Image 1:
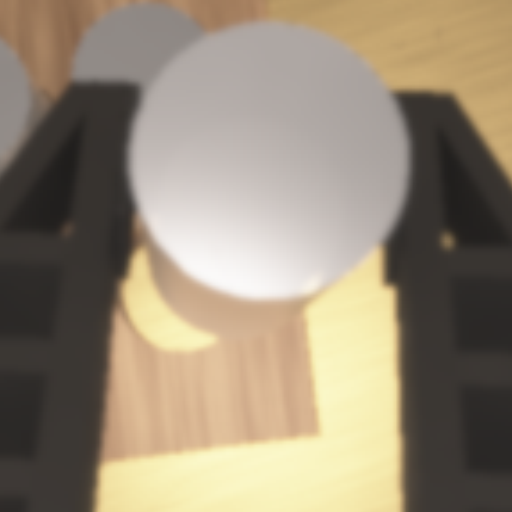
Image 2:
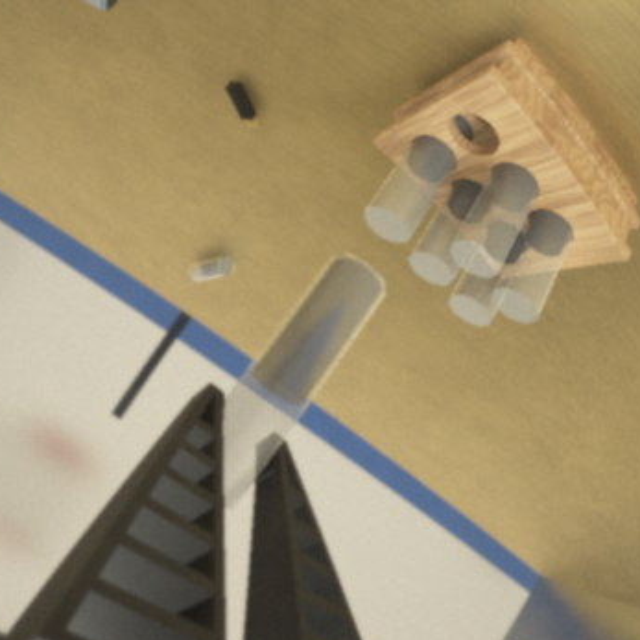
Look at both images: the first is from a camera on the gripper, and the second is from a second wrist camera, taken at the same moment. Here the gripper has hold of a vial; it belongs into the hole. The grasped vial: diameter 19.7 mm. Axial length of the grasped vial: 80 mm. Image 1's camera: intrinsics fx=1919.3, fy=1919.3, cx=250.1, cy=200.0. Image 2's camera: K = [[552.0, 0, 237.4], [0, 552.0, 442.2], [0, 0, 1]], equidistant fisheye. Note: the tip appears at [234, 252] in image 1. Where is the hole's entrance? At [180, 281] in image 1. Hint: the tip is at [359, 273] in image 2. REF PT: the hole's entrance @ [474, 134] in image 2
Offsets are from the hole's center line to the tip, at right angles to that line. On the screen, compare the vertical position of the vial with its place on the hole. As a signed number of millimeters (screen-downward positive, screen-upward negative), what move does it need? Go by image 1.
-1.2 mm
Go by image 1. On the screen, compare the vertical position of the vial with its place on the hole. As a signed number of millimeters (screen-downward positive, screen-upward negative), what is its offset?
+1.2 mm
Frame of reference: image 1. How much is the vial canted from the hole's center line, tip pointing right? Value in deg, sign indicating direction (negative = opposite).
-2
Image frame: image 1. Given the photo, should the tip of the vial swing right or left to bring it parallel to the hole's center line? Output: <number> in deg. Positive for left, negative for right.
-2
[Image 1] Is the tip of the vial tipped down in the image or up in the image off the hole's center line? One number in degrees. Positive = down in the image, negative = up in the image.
1
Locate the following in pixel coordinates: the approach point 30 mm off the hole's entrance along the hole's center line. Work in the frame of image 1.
[172, 270]
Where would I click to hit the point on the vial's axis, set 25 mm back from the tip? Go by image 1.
[242, 231]
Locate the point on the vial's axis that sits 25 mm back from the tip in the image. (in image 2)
[314, 335]
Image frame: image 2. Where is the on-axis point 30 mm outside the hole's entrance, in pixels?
[444, 183]
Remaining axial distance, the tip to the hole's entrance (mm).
82.8 mm
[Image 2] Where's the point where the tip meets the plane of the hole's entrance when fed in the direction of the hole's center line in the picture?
[462, 115]
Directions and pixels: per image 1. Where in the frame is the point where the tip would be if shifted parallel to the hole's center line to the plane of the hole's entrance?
[239, 290]
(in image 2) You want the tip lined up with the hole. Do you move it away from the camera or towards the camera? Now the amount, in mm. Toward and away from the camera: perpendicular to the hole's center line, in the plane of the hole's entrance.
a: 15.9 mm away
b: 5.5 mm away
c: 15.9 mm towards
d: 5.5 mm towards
b
